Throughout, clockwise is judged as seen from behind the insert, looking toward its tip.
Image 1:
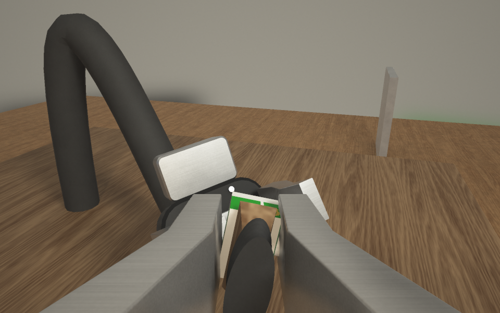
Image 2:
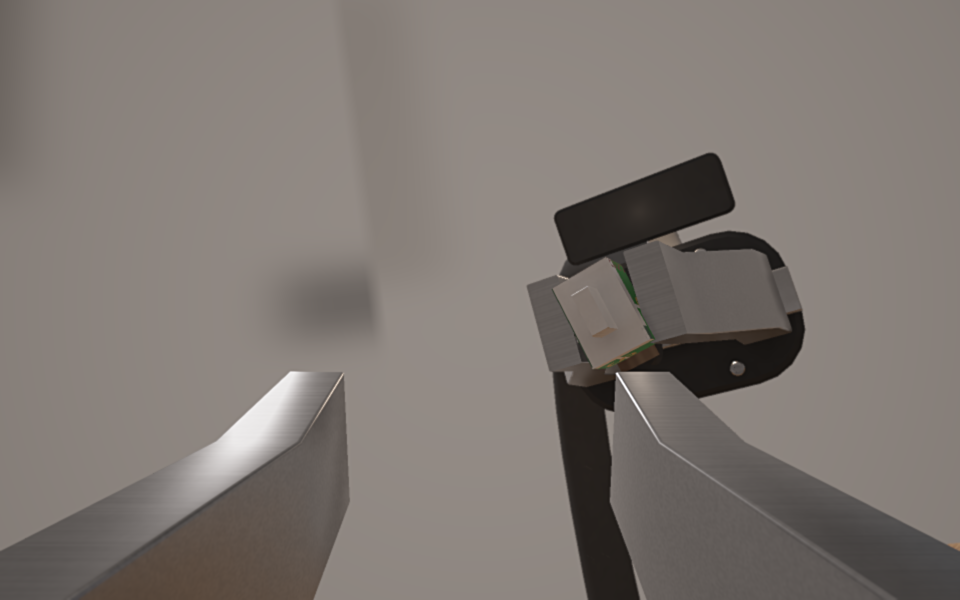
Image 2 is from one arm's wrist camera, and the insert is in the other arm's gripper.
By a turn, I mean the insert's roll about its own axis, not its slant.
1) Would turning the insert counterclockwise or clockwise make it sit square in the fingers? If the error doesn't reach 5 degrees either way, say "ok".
Counterclockwise
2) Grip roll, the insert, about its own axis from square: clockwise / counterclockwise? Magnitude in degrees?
12 degrees clockwise
